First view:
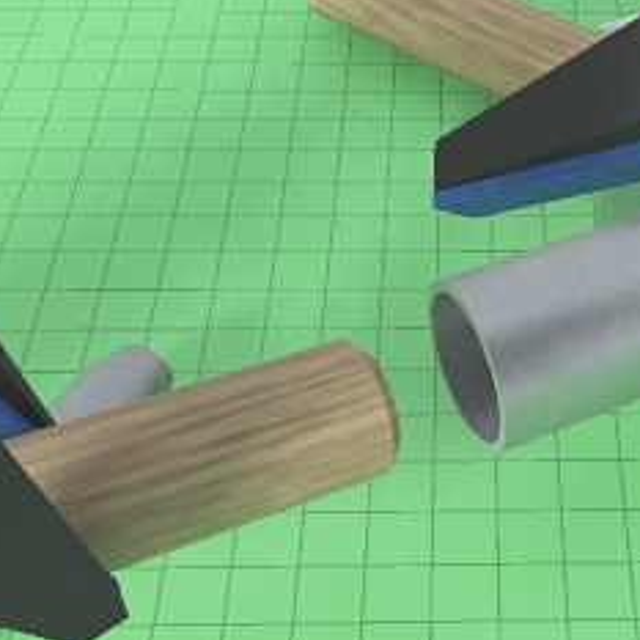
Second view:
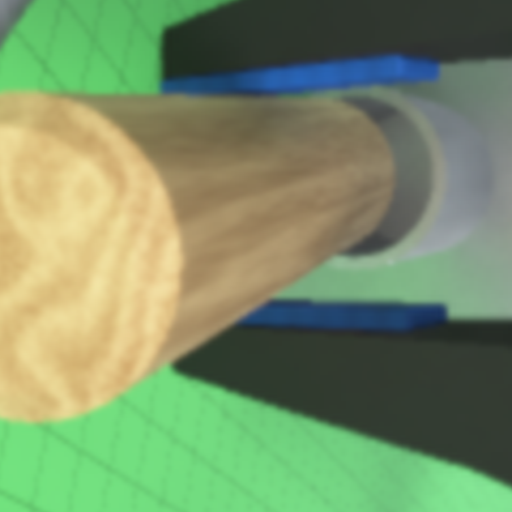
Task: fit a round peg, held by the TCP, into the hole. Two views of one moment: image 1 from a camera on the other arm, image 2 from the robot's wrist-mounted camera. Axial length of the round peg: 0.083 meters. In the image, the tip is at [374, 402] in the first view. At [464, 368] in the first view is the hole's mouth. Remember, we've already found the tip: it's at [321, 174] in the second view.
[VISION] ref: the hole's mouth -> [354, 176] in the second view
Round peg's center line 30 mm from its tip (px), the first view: [118, 487]
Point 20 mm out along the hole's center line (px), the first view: [304, 424]
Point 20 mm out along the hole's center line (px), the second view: [304, 175]
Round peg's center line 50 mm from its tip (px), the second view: [193, 210]
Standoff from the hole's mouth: 11.4 mm
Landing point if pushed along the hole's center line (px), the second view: [348, 175]
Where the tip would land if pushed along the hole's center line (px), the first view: [464, 371]
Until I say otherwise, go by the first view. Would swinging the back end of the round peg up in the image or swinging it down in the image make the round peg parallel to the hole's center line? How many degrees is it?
Down, 1°
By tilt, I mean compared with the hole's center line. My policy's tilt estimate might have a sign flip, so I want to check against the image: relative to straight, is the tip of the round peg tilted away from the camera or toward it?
The tip is tilted away from the camera.
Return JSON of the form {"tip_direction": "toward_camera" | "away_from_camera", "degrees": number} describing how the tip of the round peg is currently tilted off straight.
{"tip_direction": "away_from_camera", "degrees": 7}
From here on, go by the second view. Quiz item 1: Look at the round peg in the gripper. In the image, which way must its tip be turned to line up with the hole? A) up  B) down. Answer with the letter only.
B
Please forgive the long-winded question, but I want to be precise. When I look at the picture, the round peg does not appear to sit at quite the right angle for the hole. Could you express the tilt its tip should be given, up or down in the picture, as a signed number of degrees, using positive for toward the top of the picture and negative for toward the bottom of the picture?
-3°
